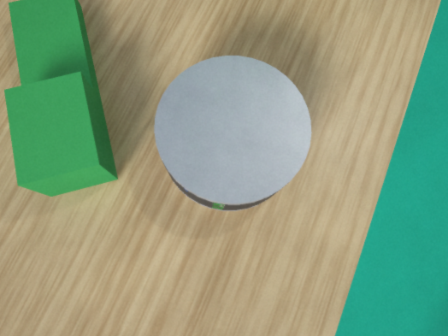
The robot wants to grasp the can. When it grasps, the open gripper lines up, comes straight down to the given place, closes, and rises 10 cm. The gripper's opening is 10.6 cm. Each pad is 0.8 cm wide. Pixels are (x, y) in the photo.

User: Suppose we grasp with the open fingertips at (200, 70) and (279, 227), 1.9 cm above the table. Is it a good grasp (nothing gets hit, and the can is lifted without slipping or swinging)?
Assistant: Yes
